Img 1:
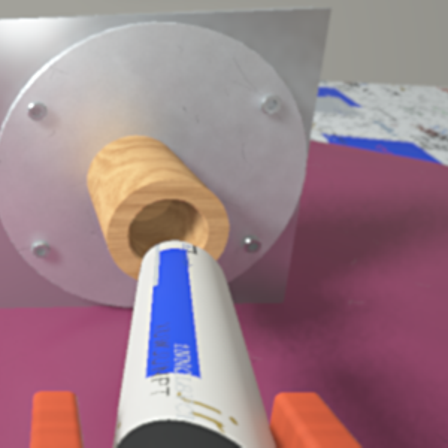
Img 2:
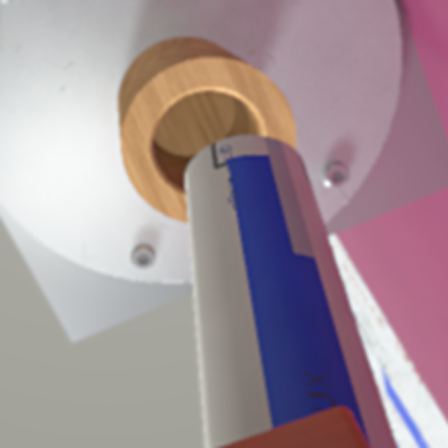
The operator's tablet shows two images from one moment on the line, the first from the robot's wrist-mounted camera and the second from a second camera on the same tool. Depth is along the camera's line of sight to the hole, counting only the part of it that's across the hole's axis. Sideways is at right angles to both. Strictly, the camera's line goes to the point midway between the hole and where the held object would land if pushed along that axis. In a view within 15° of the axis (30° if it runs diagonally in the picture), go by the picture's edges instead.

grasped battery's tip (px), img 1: x=181, y=280
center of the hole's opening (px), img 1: x=167, y=234
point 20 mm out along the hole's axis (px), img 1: x=203, y=292
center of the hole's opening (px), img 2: x=208, y=144
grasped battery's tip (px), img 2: x=244, y=176
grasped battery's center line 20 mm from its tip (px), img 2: x=267, y=294
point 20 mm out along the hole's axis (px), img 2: x=234, y=189
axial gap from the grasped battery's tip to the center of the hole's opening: 14 mm
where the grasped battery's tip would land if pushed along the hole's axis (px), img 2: x=224, y=147
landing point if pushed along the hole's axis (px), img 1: x=160, y=242

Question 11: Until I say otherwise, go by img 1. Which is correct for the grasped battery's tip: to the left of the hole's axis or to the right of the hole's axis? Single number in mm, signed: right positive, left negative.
-3

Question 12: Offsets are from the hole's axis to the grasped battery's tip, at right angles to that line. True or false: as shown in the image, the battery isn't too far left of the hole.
False

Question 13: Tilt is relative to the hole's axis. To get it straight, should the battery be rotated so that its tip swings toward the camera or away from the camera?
Toward the camera

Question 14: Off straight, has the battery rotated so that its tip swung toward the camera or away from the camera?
Away from the camera

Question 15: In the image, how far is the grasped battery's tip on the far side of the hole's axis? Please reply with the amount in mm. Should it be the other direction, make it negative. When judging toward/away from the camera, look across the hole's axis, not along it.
1

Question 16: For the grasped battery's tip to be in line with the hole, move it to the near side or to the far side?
near side

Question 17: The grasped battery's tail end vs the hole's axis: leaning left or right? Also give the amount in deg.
left, 11 degrees

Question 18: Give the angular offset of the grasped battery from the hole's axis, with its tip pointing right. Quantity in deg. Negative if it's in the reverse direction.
11

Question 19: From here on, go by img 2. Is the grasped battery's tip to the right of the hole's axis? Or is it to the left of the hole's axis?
right

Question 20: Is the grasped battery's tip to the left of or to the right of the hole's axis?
right

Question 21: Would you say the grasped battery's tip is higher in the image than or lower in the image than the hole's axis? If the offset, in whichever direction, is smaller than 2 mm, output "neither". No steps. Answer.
neither

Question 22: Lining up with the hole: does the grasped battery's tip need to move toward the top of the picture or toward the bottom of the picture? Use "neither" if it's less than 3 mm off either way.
neither
